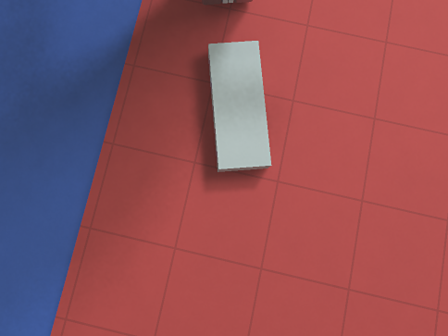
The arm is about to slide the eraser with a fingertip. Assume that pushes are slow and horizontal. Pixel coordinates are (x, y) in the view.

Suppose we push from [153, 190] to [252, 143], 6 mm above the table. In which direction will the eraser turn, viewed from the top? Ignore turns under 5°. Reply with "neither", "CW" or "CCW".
CCW
